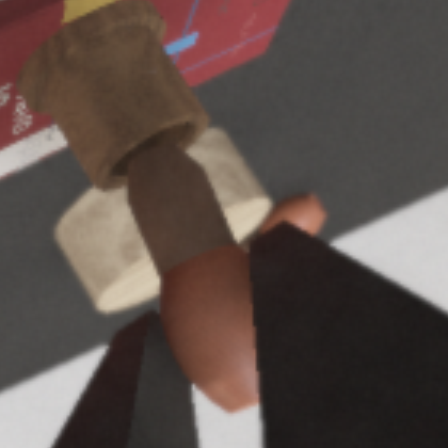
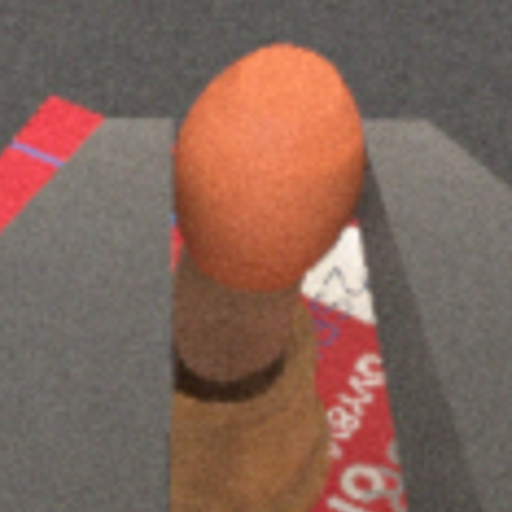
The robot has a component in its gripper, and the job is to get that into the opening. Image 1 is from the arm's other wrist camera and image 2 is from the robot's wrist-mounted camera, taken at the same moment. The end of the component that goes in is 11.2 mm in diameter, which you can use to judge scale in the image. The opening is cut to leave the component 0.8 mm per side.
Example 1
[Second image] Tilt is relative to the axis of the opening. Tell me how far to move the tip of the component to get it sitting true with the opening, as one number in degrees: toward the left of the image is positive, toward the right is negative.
-9°
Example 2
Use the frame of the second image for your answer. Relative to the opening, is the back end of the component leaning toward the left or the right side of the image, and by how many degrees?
Toward the right side, 9 degrees
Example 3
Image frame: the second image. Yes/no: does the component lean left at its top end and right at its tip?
no
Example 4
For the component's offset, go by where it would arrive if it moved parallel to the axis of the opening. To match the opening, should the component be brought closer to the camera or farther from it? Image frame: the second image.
Farther
